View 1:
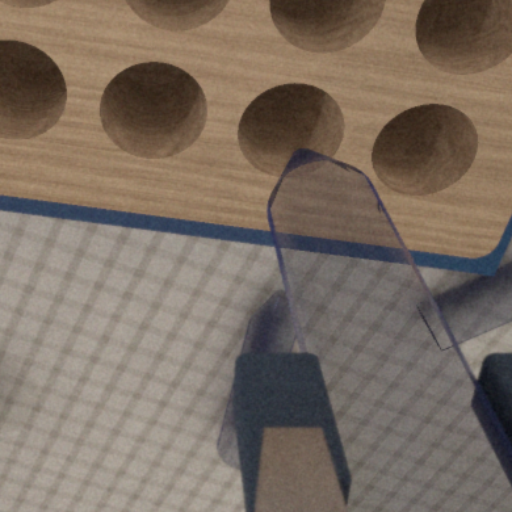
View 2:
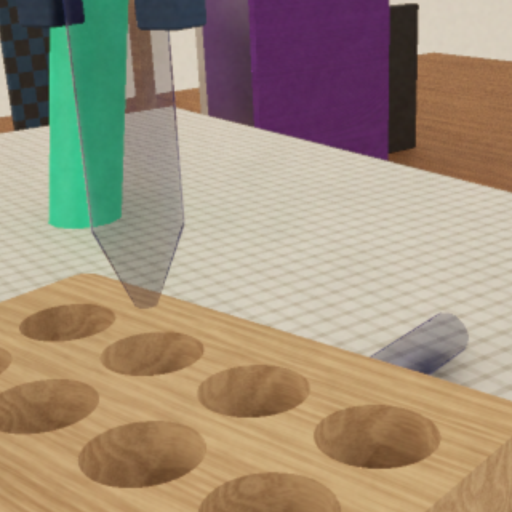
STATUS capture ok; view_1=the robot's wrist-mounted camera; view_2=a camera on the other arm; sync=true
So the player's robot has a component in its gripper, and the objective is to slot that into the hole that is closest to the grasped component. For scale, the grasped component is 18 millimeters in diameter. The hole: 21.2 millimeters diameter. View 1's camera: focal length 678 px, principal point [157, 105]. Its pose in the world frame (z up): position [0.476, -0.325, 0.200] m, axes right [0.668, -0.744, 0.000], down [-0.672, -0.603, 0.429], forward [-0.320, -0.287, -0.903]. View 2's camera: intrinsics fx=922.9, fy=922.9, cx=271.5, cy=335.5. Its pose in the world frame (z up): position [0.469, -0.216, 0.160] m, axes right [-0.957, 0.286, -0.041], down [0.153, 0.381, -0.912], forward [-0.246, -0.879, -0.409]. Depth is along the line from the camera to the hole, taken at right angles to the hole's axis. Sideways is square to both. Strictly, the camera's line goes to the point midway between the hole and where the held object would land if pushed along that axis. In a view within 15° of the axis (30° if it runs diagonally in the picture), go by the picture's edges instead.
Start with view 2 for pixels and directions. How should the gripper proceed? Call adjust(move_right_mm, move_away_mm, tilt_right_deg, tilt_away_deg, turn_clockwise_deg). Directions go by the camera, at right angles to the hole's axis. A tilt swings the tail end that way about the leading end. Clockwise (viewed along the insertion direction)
adjust(0.3, -0.2, 0, 0, 0)
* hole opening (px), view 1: [290, 131]
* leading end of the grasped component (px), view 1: [303, 158]
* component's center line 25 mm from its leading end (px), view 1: [334, 241]
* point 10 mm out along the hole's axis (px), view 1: [300, 156]
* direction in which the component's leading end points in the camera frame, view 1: [0.00, -0.43, 0.90]
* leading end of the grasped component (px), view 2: [146, 304]
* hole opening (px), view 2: [152, 352]
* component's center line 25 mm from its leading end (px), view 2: [133, 181]
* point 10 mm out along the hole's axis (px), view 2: [147, 307]
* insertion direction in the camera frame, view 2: [0.04, 0.91, 0.41]
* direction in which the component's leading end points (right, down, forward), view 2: [0.04, 0.91, 0.41]
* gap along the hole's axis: 11 mm
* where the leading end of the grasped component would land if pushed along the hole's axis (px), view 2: [151, 352]
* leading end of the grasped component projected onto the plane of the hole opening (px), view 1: [292, 131]
